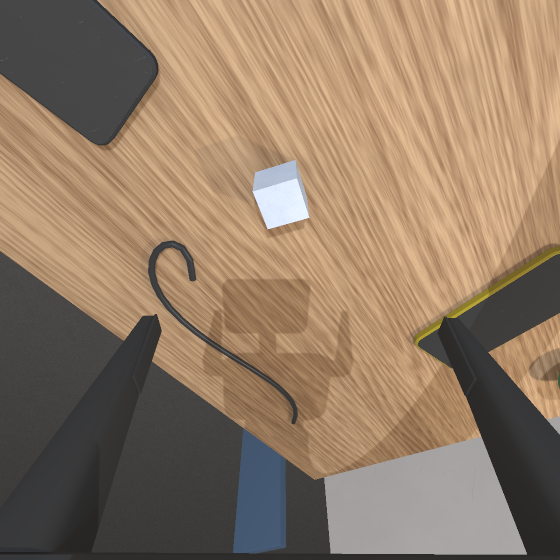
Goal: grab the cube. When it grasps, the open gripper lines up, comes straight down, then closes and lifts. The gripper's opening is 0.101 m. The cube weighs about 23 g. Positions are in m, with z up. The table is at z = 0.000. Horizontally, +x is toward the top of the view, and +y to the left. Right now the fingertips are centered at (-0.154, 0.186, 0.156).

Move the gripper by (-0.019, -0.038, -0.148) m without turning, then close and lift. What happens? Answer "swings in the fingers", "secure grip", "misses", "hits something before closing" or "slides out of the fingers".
hits something before closing

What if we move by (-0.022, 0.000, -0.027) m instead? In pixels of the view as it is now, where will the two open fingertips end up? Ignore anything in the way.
(184, 312) and (407, 313)

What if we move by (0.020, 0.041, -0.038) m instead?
(73, 219) and (322, 221)

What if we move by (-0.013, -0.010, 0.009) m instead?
(187, 364) and (464, 366)

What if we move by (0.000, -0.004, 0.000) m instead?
(169, 322) and (450, 324)

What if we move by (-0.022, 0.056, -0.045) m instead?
(77, 287) and (283, 288)

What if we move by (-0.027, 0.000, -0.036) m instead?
(189, 307) and (399, 308)

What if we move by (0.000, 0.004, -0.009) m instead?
(154, 305) and (421, 307)
